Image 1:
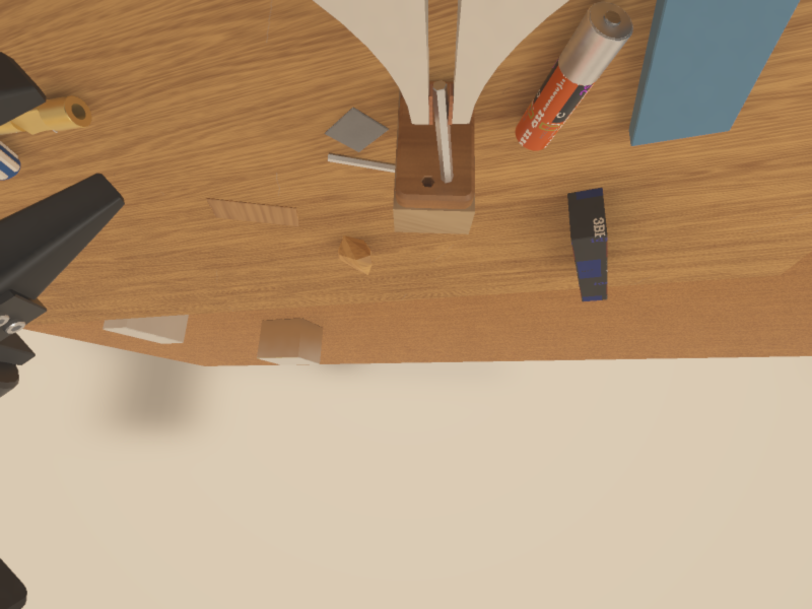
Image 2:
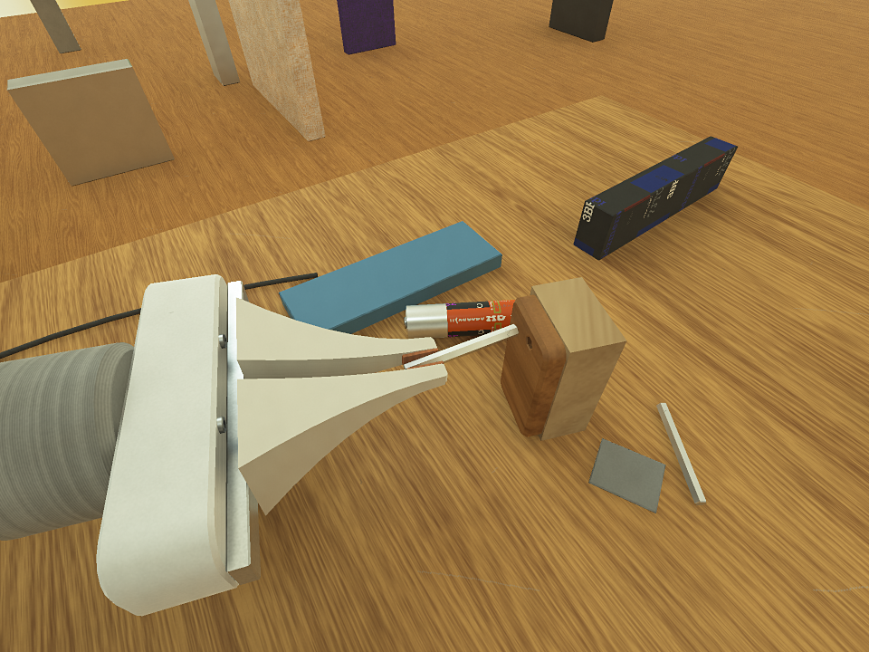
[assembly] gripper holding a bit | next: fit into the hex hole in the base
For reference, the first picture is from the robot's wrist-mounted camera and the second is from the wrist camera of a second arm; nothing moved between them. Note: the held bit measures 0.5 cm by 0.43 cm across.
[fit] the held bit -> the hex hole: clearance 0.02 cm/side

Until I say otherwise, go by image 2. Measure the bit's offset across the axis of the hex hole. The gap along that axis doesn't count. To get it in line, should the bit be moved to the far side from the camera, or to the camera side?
To the camera side, 5.0 mm.

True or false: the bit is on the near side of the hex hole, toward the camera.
False

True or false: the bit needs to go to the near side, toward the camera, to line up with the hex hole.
True

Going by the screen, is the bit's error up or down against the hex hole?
The error is up on the screen.

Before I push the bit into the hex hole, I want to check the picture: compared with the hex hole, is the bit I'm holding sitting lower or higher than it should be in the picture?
higher

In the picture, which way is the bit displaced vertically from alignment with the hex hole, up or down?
Up

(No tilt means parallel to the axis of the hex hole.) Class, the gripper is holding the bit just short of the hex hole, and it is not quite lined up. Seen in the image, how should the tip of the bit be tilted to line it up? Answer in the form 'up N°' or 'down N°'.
down 9°

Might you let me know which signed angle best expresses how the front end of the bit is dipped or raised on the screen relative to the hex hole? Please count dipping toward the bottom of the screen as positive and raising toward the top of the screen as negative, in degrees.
-9°

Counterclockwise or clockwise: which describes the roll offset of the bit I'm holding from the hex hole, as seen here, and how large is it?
Counterclockwise, 13°.

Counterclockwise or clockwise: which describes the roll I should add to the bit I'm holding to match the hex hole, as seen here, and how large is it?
Clockwise, 13°.

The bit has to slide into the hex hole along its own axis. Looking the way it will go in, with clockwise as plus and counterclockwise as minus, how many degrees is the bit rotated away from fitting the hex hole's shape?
-13°
